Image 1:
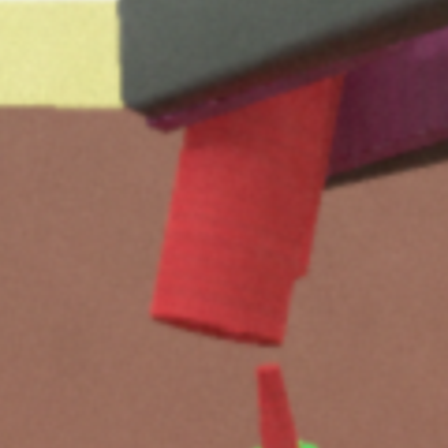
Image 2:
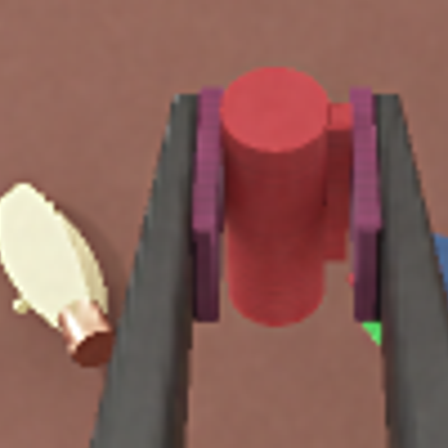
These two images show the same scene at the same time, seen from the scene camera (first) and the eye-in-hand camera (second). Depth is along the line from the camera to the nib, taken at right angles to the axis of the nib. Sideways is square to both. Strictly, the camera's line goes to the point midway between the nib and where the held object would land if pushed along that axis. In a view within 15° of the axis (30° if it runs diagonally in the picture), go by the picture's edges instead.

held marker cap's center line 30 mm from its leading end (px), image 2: (275,120)
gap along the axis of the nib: 5.4 mm
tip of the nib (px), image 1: (268,367)

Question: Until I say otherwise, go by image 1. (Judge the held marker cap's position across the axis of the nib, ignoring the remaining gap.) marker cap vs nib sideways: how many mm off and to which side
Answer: 3.9 mm, left

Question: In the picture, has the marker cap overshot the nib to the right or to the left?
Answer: It has overshot to the left.
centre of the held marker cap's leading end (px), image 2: (276,286)
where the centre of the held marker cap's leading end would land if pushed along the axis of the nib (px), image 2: (298,310)
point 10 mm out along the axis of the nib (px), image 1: (250,254)

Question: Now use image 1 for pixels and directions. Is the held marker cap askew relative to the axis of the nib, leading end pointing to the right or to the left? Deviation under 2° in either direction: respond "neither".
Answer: left

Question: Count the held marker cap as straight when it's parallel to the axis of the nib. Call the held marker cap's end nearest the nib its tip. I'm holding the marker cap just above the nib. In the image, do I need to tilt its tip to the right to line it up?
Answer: Yes
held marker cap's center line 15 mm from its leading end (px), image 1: (249,156)

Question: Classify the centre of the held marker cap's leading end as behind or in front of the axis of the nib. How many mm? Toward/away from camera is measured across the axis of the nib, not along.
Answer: in front, 6.7 mm

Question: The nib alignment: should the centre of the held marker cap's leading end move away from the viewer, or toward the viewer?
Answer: away
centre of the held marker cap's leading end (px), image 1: (216,332)
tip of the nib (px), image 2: (355,277)

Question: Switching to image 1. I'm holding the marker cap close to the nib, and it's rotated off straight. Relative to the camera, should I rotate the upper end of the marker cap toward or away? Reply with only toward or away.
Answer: toward

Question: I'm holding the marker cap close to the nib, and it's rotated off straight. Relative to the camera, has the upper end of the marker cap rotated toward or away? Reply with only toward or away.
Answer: away
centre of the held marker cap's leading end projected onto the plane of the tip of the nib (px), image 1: (226,395)
